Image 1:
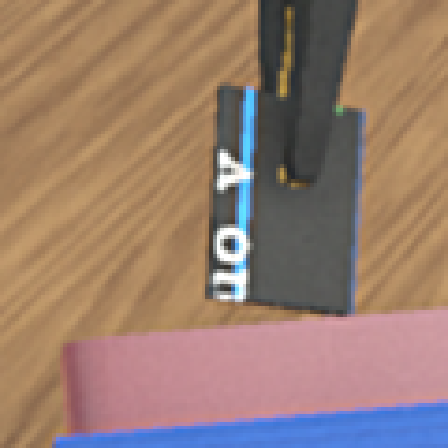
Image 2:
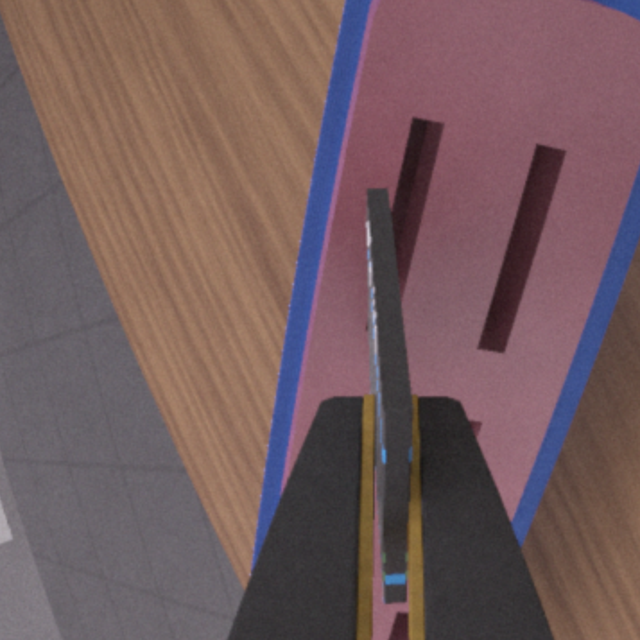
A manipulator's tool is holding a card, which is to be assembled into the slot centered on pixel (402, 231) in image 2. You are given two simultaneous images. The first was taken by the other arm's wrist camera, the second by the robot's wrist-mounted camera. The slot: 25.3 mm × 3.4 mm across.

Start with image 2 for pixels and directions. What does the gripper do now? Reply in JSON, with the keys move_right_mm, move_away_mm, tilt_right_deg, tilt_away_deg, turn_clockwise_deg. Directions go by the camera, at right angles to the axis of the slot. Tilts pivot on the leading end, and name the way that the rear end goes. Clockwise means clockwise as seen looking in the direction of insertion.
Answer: {"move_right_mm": 3.2, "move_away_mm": -4.8, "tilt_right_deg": 0, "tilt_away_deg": -10, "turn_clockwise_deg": 12}
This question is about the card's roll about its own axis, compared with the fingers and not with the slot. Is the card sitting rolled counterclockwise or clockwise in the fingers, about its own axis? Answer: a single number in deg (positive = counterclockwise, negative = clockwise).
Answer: 0
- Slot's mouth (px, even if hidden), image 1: (245, 331)
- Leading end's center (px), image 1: (280, 307)
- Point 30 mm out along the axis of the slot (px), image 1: (226, 134)
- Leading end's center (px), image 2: (377, 286)
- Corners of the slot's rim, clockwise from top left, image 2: (412, 116), (444, 123), (394, 335), (365, 330)
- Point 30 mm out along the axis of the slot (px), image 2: (423, 376)
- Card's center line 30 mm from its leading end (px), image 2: (394, 501)
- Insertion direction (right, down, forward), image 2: [-0.04, -0.59, 0.81]
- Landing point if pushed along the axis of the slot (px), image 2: (377, 274)
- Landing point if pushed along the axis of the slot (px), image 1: (282, 327)
